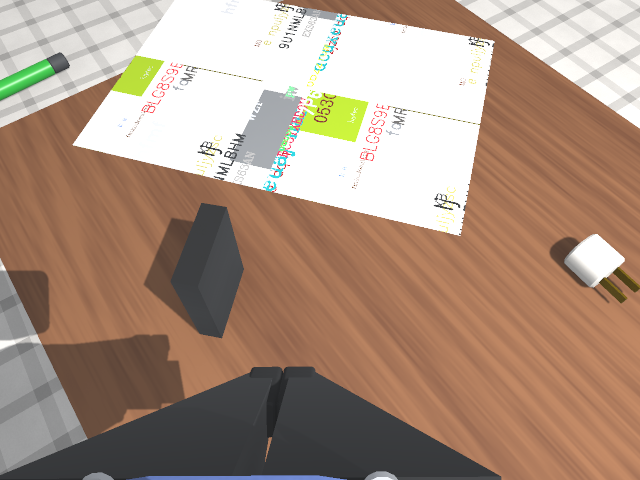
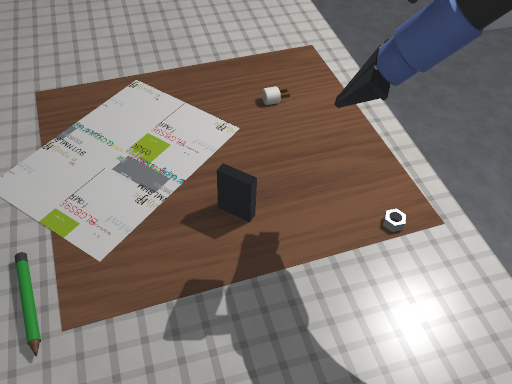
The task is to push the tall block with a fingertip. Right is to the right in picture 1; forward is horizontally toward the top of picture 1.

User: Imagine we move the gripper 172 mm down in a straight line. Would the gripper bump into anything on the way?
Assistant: Yes.
